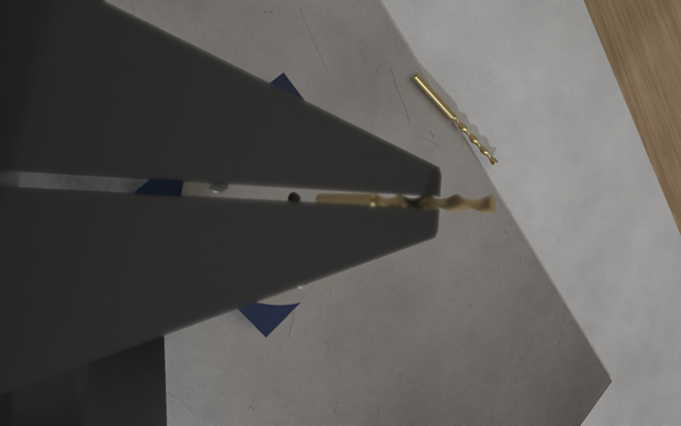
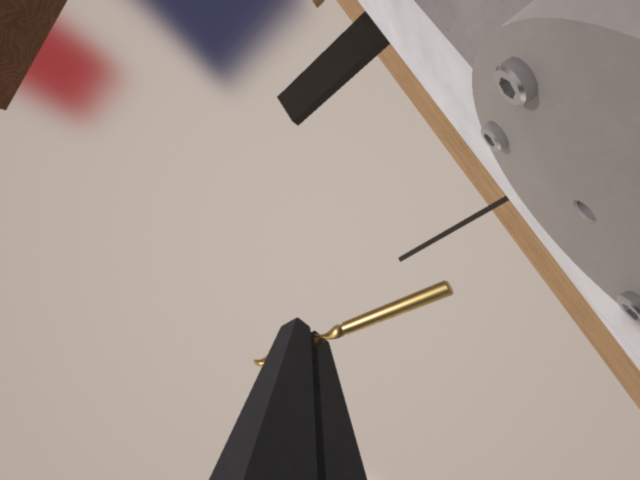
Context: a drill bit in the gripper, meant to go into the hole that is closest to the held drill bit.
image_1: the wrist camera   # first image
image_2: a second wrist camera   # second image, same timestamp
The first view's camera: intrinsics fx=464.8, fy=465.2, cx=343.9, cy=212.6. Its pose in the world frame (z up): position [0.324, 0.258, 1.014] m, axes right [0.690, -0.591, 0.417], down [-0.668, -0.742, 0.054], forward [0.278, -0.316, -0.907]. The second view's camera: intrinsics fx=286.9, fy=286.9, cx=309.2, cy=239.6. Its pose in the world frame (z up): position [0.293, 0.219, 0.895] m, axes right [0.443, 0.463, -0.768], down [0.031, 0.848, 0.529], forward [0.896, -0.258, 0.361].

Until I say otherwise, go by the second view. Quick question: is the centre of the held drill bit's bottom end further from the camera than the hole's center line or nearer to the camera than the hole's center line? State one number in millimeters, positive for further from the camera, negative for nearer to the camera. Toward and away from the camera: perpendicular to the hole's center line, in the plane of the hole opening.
-0.6
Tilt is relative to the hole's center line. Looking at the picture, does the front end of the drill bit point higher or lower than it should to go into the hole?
lower
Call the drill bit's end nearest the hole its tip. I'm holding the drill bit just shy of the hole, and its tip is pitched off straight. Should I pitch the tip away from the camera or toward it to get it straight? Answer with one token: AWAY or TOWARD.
AWAY
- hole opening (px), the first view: (294, 198)
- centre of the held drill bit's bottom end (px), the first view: (320, 199)
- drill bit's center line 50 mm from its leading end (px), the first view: (459, 203)
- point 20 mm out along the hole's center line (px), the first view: (318, 200)
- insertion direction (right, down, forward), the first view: [-0.42, -0.05, 0.91]
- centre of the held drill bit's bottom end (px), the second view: (450, 286)
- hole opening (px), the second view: (584, 211)
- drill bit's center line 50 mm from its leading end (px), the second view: (274, 356)
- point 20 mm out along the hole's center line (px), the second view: (469, 270)
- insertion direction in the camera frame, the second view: [0.77, -0.53, -0.36]
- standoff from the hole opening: 24.7 mm
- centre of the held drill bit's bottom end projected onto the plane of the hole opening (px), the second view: (590, 216)
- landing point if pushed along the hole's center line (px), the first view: (290, 197)
